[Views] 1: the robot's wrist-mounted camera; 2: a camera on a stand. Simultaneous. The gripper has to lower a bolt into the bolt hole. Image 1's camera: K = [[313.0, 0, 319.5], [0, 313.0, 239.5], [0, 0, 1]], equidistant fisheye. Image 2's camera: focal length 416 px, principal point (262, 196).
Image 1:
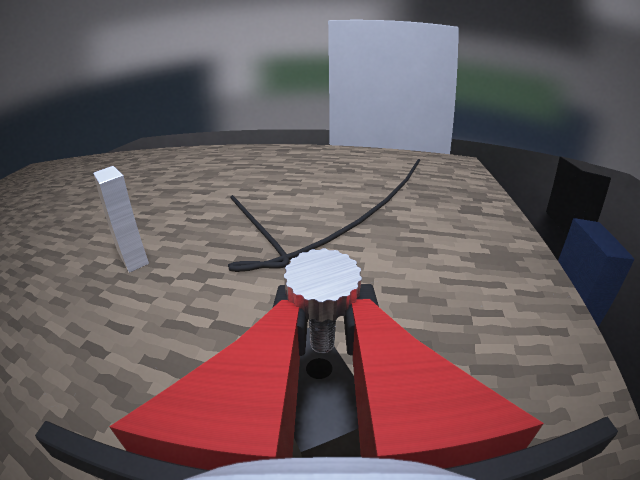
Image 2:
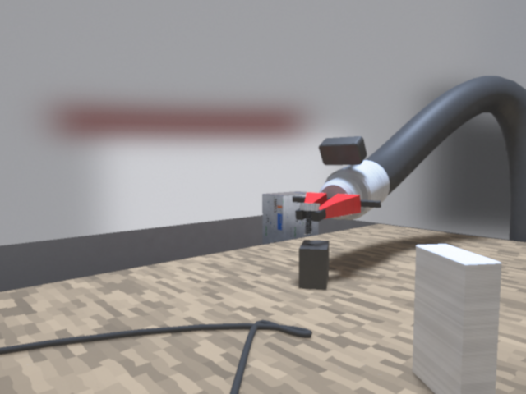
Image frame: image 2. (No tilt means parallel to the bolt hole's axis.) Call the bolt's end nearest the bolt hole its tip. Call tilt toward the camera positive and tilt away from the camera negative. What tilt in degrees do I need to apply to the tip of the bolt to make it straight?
-6°

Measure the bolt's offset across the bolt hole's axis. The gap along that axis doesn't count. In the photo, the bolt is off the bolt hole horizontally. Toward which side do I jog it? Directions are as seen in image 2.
The right side

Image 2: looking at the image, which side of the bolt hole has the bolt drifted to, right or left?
left

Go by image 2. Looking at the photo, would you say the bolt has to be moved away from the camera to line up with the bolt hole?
Yes

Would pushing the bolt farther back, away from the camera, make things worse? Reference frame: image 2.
No

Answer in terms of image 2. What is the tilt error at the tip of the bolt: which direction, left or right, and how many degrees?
Left, 2°

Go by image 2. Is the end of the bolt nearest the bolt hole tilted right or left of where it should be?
left
